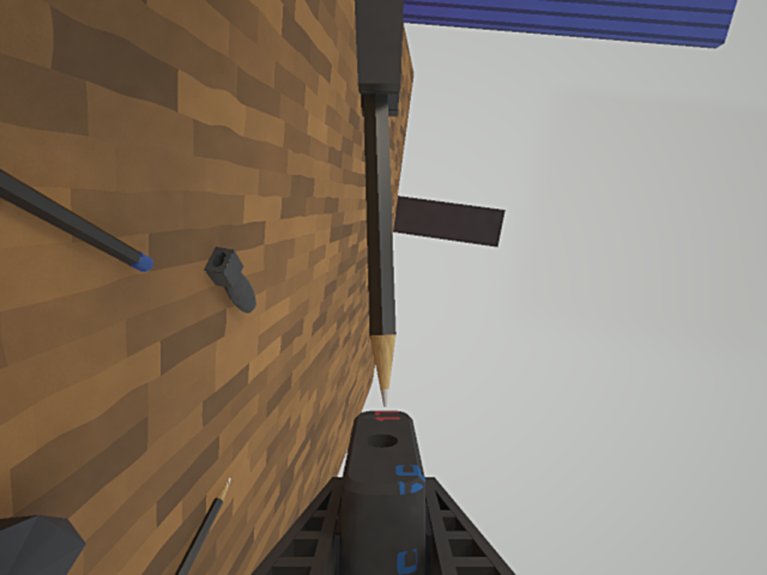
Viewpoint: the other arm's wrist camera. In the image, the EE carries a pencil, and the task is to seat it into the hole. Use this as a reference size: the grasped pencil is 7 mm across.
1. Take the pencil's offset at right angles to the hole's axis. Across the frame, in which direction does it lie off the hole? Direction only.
right
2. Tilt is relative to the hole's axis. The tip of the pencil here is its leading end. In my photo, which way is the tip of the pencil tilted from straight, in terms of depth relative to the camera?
Toward the camera
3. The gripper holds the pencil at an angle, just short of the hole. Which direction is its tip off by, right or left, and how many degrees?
Right, 2 degrees
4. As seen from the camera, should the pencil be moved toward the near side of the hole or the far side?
far
